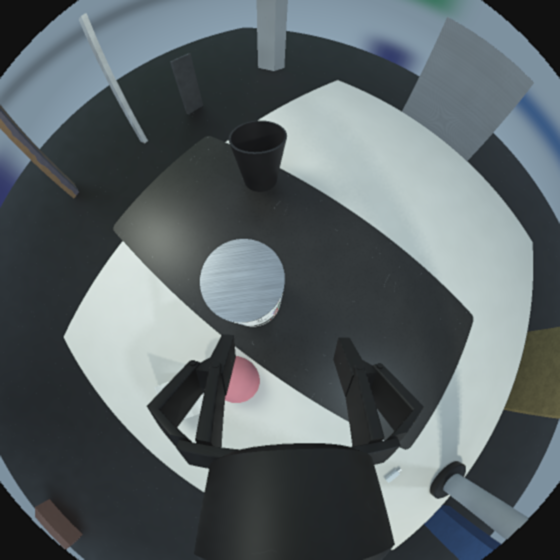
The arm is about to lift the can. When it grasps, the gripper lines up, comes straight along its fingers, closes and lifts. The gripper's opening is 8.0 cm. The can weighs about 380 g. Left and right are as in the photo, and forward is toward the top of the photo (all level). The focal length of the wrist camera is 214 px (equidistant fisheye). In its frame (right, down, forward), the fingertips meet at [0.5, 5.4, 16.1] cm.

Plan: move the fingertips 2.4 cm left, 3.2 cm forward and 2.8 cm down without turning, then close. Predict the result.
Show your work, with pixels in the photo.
Open fingertips: [215, 310] and [300, 314]
Their height above the table: 8.8 cm
Way in: a finger hits the can at [209, 307].
Answer: A finger hits the can on the way in.
